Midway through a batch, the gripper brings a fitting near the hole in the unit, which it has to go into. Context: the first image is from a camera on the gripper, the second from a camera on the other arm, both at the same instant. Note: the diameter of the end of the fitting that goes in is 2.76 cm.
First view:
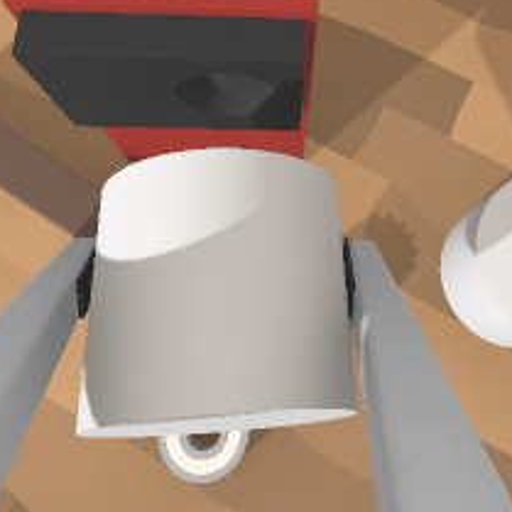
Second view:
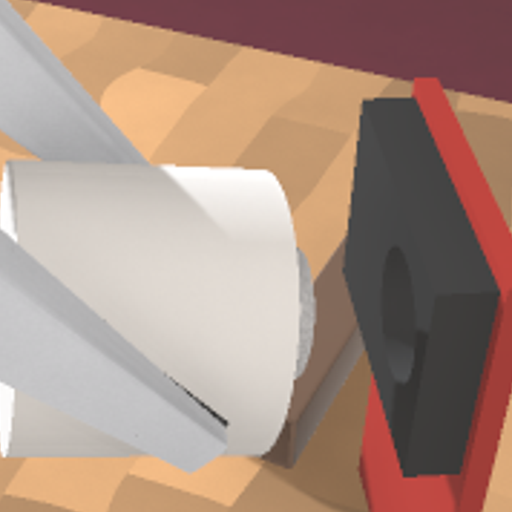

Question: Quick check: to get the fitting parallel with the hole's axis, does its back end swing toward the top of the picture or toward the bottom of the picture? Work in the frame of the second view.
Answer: down
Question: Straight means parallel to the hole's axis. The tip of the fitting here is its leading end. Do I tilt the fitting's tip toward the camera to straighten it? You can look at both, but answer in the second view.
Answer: Yes.
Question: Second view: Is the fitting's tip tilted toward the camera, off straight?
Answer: No.
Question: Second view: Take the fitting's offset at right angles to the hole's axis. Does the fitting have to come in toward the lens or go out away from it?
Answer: out
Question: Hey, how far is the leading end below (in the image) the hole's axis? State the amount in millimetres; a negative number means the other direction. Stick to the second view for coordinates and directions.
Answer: -1.5
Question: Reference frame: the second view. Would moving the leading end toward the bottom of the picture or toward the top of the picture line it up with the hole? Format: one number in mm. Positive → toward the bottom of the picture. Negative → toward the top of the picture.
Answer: 1.5
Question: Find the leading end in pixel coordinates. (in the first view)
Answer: (223, 170)
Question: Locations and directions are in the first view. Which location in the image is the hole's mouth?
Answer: (228, 96)
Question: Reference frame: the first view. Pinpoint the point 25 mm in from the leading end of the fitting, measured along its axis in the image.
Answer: (222, 270)
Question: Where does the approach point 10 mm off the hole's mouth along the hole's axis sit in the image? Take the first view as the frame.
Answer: (226, 131)
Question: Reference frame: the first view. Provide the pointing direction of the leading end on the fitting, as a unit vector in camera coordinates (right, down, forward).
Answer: [-0.08, -0.87, 0.49]
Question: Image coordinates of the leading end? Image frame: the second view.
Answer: (293, 313)
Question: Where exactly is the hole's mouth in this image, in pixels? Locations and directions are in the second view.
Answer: (397, 315)
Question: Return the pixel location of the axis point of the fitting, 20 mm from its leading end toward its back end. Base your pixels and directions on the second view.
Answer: (195, 311)
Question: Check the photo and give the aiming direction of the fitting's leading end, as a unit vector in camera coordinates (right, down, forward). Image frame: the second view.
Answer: [0.98, 0.01, 0.22]
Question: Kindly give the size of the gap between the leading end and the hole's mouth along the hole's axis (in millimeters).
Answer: 21.2 mm
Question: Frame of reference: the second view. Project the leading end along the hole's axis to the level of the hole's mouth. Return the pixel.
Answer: (398, 307)
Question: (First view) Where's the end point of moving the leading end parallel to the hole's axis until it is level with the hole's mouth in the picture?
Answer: (227, 93)
